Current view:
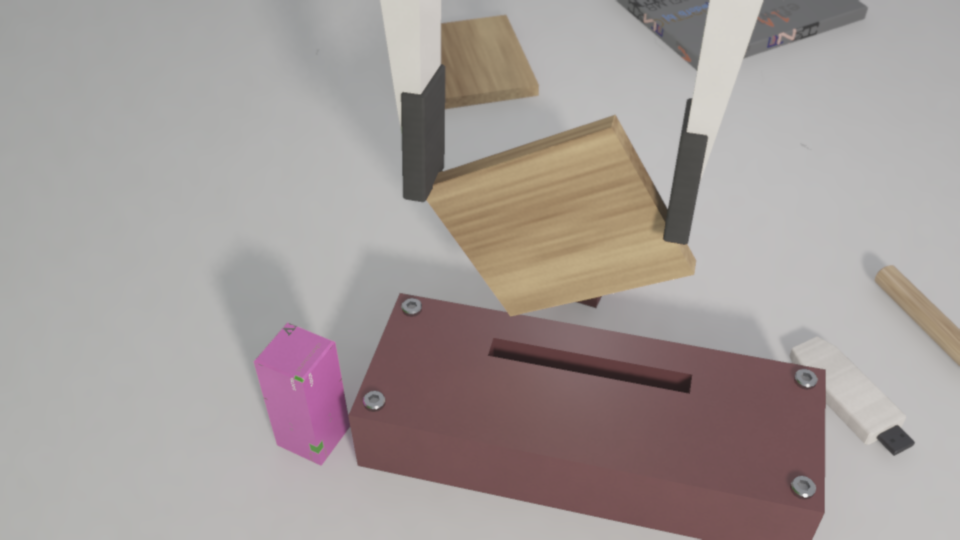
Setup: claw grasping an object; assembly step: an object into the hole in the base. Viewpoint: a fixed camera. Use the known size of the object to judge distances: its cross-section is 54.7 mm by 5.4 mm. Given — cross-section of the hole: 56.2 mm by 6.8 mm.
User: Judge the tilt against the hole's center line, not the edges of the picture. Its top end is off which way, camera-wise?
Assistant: Away from the camera.
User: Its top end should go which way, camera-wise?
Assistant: Toward the camera.
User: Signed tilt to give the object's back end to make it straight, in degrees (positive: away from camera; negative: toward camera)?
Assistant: -4°
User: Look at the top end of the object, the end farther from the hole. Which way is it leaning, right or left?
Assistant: Left
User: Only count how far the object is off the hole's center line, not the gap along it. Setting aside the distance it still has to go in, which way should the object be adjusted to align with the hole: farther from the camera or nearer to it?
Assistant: Nearer
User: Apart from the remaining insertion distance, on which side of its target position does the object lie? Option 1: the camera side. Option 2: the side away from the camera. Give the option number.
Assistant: 2
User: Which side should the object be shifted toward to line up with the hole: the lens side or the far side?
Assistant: the lens side
